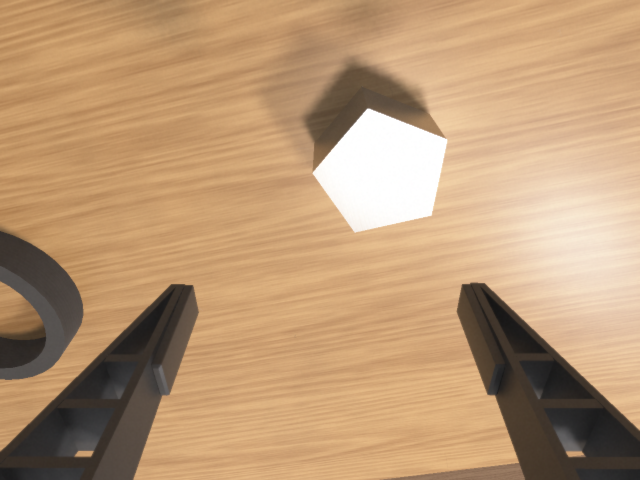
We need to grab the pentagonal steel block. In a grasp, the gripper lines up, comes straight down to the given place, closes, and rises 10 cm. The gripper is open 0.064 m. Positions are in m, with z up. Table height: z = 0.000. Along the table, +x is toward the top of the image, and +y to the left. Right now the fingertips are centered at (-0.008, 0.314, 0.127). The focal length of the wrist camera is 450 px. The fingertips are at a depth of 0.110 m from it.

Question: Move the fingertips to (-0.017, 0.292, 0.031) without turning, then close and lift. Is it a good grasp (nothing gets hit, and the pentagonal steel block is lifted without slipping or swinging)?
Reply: Yes.
